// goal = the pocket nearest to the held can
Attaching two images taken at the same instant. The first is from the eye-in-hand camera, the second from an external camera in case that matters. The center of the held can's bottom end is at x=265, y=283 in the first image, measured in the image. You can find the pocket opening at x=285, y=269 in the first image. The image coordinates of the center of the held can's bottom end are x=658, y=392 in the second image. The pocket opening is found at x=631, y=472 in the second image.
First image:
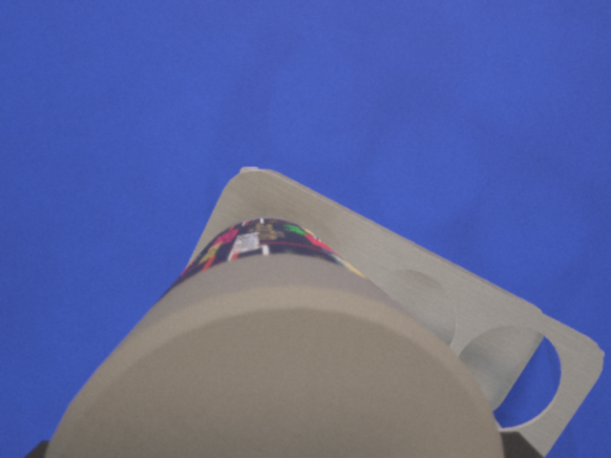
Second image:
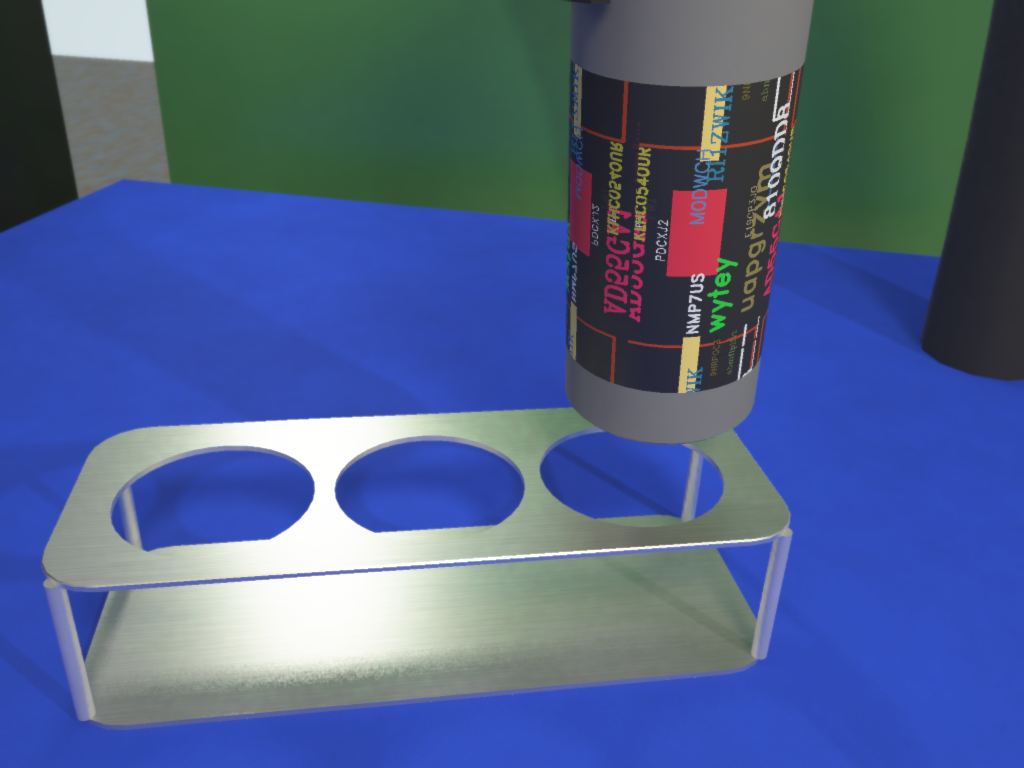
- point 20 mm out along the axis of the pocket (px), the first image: x=283, y=280
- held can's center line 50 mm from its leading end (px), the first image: x=269, y=320
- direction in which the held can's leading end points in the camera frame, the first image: [-0.12, -0.12, 0.99]
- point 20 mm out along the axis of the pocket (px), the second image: x=636, y=418
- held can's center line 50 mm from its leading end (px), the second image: x=670, y=245
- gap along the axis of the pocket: 27.2 mm
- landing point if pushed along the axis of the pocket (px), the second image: x=649, y=466
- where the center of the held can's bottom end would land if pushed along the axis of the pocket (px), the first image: x=270, y=268

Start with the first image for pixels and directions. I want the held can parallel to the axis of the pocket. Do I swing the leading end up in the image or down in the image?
up

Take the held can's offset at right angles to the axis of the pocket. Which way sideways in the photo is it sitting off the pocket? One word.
left

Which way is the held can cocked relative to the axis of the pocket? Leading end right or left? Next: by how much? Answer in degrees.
left, 6°

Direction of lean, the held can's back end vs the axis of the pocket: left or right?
right

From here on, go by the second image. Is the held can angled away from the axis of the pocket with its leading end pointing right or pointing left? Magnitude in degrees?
right, 2°

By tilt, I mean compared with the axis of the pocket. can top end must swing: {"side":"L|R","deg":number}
{"side":"R","deg":2}

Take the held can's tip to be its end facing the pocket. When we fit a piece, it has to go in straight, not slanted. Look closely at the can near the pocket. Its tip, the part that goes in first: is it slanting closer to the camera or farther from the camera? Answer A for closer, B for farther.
B
